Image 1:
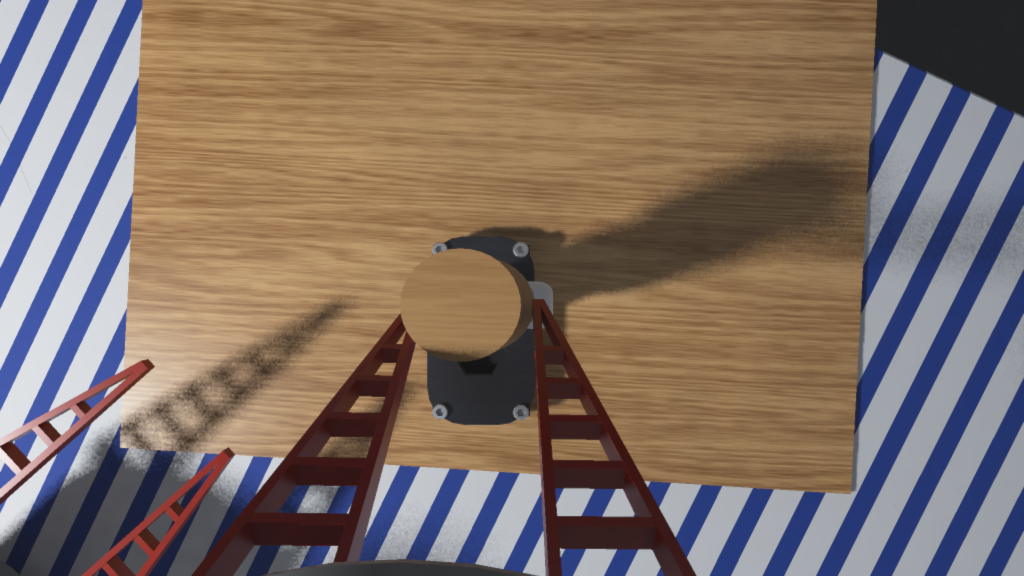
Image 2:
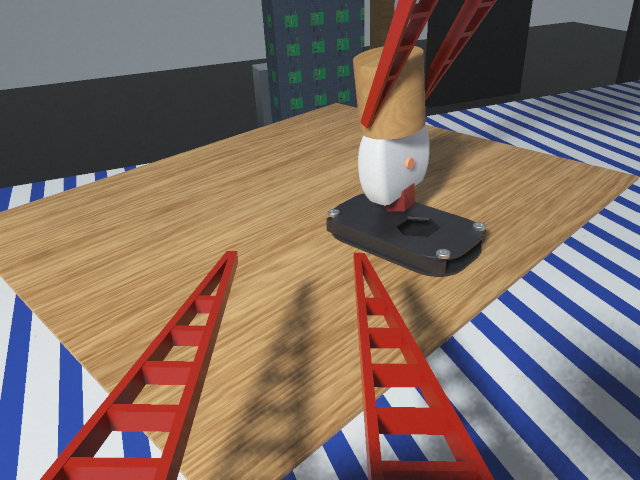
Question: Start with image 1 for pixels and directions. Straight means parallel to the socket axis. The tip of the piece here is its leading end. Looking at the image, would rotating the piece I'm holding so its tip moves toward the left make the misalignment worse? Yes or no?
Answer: No
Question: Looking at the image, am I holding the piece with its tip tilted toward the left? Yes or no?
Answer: No
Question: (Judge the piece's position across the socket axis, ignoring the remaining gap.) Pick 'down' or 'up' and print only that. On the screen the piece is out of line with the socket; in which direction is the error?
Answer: up
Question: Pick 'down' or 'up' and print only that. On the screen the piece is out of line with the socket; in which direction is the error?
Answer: up
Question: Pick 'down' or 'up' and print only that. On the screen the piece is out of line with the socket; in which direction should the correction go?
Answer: down
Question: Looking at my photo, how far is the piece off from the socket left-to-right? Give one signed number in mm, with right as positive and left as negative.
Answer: +10.2 mm
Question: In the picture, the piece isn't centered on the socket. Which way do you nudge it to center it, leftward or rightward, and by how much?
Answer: Leftward, 10.2 mm
